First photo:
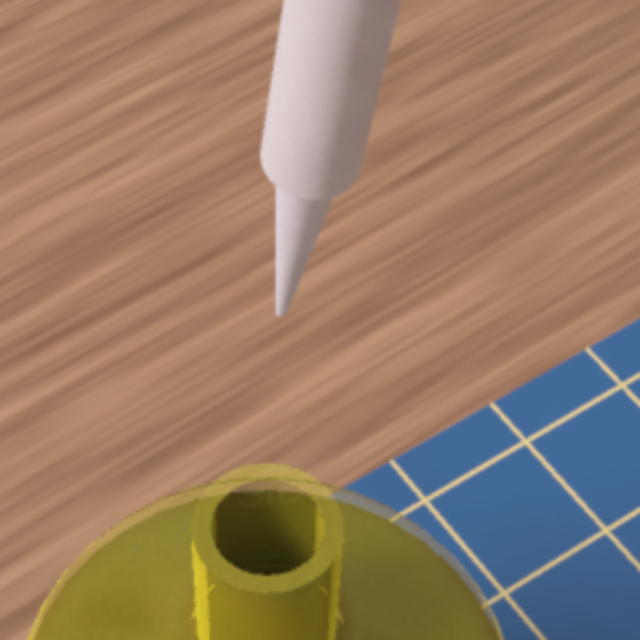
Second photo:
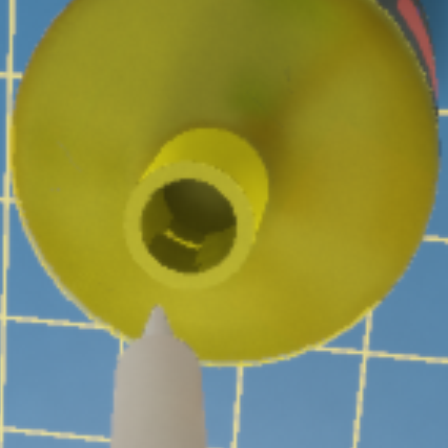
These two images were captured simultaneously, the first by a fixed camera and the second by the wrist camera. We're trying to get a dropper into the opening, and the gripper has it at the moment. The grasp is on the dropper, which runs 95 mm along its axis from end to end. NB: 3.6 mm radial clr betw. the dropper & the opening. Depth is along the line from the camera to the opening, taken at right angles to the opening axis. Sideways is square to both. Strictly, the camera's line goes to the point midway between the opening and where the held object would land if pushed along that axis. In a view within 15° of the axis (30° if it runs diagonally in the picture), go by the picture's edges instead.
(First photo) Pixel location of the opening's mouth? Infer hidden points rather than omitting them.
(267, 526)
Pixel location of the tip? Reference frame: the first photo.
(281, 311)
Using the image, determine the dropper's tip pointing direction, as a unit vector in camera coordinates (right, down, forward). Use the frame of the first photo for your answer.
[-0.11, 0.44, 0.89]
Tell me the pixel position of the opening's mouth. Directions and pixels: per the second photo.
(188, 226)
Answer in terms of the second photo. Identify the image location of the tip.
(157, 310)
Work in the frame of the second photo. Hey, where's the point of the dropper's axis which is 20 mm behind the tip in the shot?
(158, 364)
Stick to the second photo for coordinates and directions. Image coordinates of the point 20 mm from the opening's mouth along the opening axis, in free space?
(168, 266)
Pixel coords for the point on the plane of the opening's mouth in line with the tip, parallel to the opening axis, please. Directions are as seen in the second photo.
(199, 224)
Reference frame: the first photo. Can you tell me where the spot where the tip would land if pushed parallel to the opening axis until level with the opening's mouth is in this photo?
(278, 533)
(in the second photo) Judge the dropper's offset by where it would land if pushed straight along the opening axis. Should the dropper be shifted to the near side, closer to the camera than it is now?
No
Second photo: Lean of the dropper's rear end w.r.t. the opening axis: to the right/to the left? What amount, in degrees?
7° right
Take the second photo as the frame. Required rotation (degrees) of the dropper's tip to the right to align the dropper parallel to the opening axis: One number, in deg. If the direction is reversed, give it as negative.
7
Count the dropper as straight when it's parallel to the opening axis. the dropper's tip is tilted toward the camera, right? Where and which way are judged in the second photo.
no
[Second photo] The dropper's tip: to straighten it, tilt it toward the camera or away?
Toward, by 4°.
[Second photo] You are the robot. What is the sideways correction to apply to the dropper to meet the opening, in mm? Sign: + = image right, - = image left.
-1.1 mm
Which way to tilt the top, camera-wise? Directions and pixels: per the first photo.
Away from the camera.
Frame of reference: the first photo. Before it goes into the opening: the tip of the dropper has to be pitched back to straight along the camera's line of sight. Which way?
Toward the lens
